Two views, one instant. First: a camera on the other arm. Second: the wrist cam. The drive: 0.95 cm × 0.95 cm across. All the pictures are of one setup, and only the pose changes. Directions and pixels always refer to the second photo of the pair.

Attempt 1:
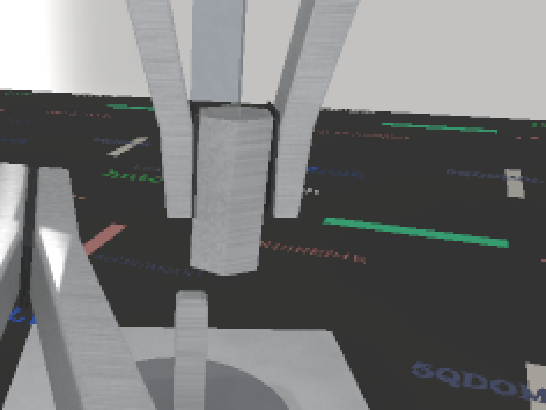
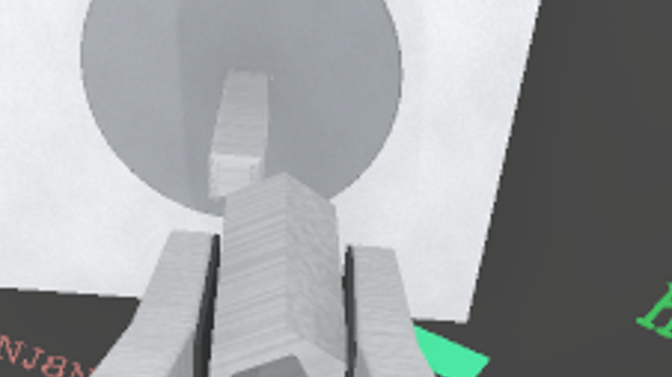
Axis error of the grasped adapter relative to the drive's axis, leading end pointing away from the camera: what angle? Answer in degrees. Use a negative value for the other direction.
-1

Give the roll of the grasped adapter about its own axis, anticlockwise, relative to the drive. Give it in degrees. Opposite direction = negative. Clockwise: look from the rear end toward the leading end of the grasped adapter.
27
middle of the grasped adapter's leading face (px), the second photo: (278, 226)
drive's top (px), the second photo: (234, 183)

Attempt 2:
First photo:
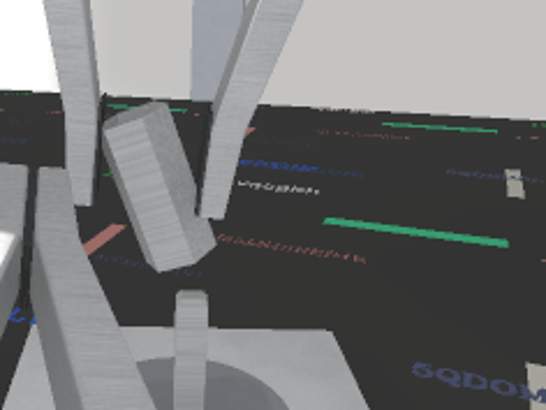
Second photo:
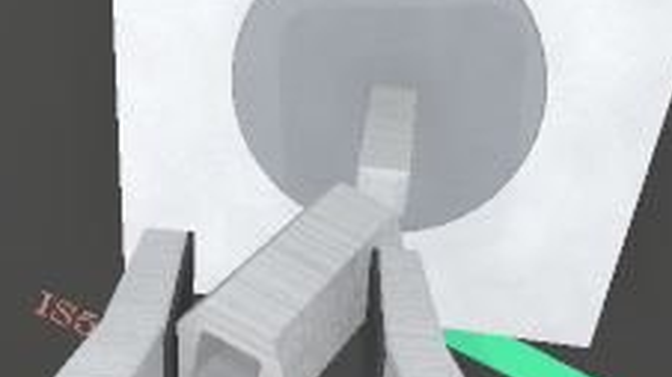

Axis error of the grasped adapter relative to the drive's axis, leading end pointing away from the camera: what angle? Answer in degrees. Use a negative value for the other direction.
0

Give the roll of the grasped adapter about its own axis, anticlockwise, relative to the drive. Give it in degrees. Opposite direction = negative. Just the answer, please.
-10
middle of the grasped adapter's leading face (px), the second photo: (354, 239)
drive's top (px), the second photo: (380, 196)

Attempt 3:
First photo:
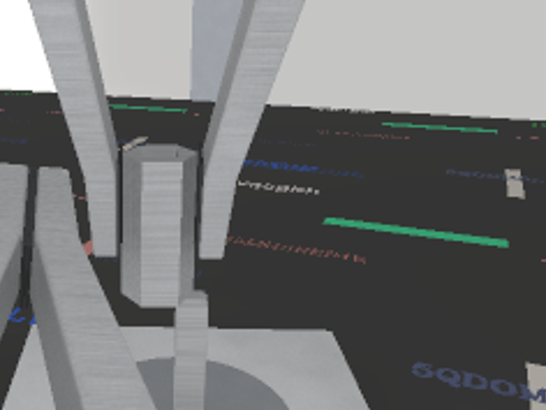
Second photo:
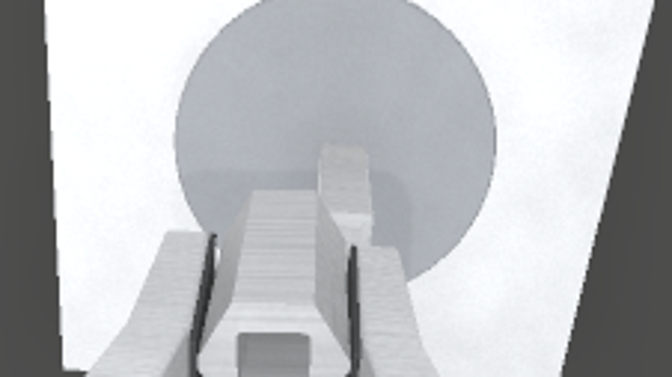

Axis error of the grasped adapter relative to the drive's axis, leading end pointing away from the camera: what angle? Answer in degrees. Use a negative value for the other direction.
0

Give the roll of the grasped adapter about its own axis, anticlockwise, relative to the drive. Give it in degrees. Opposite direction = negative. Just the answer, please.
4
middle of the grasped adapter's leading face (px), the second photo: (285, 240)
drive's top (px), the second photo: (344, 242)
